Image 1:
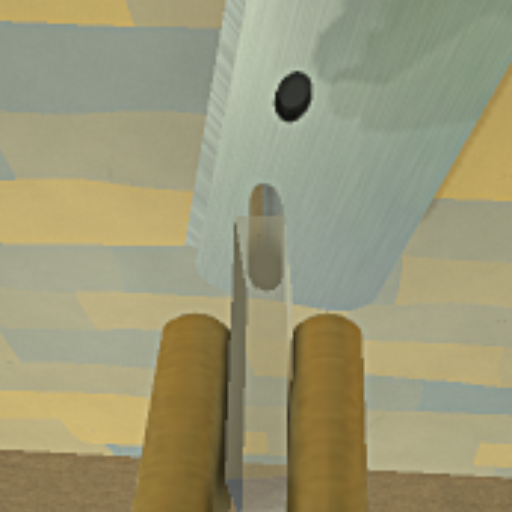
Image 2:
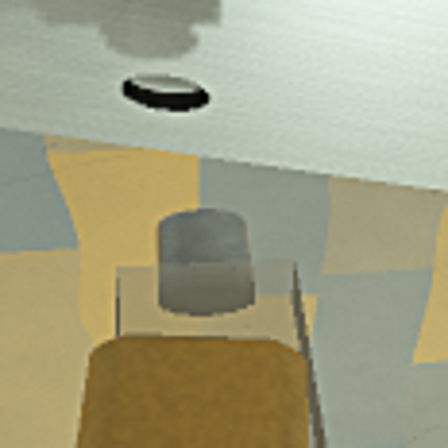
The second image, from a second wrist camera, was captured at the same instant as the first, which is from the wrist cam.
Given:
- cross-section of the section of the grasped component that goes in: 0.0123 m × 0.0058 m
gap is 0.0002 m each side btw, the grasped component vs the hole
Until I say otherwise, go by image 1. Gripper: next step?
Swing the grasped component's back end 6 degrees left, pivoting on its tip. Twist it 14 degrees clockwise, as seen from its back end. Shift the grasped component 0.23 cm right and 0.45 cm towards the camera. Then guide it straight in.

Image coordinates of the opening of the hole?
[293, 97]

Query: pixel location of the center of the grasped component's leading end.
[265, 204]

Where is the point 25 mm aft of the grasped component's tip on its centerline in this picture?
[264, 330]

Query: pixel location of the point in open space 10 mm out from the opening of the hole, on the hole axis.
[288, 136]

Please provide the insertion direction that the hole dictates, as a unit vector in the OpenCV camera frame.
[0.07, -0.81, 0.58]

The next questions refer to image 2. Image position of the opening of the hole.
[166, 93]

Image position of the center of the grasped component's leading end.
[201, 223]

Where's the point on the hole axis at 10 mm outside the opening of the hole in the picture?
[167, 143]

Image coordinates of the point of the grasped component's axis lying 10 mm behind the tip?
[205, 278]

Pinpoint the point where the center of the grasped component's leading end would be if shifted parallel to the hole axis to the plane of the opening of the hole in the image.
[194, 107]

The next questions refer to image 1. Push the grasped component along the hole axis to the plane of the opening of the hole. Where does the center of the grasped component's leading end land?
[278, 113]

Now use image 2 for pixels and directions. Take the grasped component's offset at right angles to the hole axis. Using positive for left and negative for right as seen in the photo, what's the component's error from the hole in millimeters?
-4.1 mm
